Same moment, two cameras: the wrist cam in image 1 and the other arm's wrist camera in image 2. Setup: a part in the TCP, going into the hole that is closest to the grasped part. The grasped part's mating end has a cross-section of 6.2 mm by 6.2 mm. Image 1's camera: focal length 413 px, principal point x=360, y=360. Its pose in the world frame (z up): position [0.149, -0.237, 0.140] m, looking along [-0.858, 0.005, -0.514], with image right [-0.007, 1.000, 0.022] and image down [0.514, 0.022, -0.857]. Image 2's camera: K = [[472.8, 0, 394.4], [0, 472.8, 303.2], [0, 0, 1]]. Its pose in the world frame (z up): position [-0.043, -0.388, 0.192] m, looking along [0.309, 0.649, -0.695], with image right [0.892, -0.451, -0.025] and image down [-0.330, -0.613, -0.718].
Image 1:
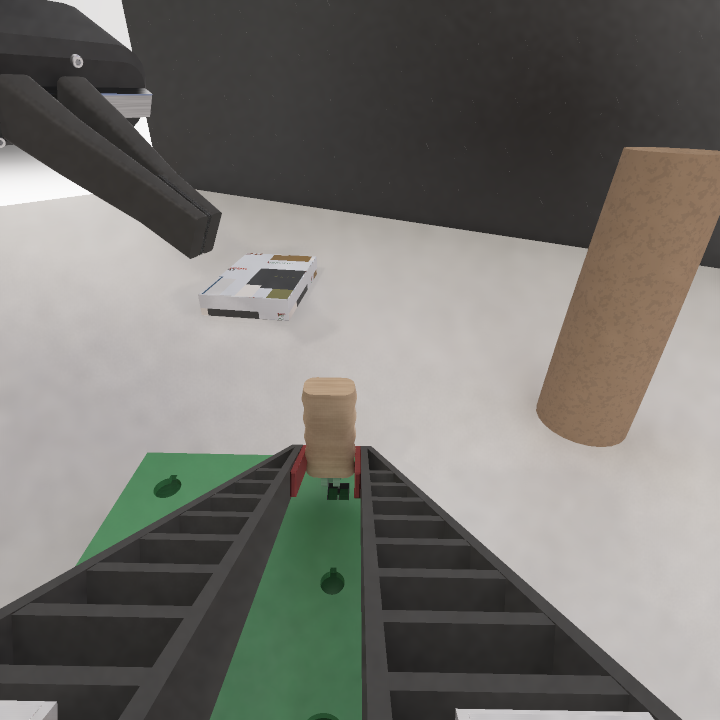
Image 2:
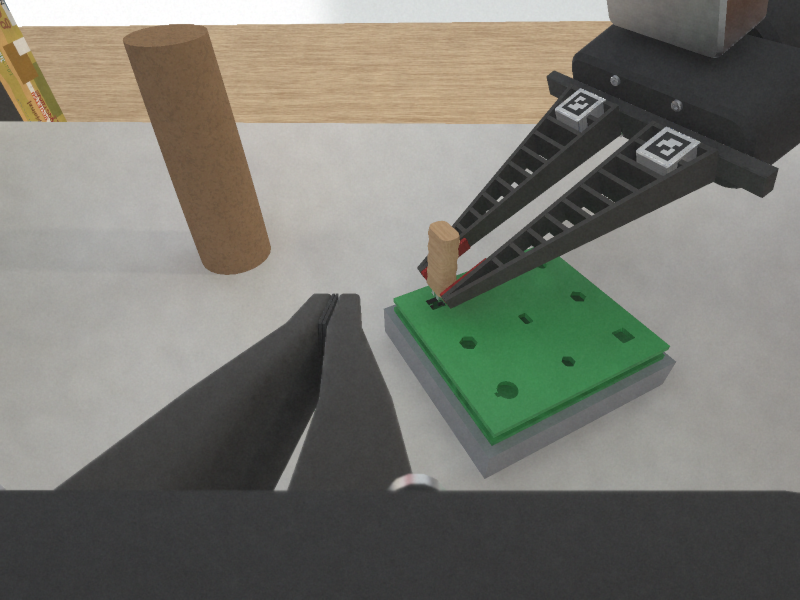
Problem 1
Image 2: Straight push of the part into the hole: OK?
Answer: No. Move the part 2.1 mm to the left and 1.5 mm away from the viewer. Then push it straight in.
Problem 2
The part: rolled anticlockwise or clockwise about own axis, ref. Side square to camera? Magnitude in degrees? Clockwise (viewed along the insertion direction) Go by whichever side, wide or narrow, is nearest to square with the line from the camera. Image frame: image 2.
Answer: anticlockwise, 33 deg
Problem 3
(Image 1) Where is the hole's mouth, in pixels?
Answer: x=338, y=491
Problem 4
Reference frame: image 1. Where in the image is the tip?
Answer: x=331, y=480
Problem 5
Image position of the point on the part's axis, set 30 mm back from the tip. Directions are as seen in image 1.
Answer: x=329, y=410
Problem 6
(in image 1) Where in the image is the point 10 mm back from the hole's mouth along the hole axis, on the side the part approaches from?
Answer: x=338, y=470
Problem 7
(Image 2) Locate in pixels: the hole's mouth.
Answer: x=435, y=303
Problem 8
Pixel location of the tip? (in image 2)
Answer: x=440, y=295
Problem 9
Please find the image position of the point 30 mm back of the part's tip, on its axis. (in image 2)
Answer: x=443, y=246
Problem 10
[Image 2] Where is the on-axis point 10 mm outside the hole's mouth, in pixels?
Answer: x=436, y=288
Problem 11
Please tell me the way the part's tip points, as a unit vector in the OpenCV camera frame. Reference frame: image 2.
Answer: [0.02, 0.72, 0.70]
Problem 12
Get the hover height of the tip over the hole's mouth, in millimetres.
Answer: 6.4 mm
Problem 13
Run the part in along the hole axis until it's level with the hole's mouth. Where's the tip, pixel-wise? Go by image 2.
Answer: x=439, y=305
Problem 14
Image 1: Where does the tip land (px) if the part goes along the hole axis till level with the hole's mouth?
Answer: x=331, y=493
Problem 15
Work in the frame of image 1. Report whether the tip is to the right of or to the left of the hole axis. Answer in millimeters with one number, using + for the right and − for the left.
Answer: -2.5
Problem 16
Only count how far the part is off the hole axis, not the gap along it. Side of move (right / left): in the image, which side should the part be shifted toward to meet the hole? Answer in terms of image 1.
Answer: Right
